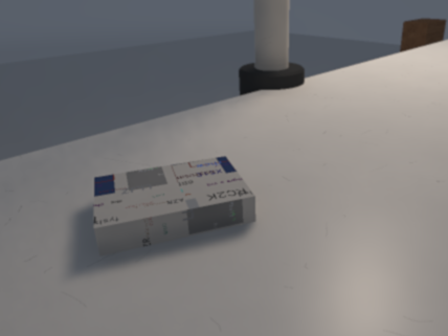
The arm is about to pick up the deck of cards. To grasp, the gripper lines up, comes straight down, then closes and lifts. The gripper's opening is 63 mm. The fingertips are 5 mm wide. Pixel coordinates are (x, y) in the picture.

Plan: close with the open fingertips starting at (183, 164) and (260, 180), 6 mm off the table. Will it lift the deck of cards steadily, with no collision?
No
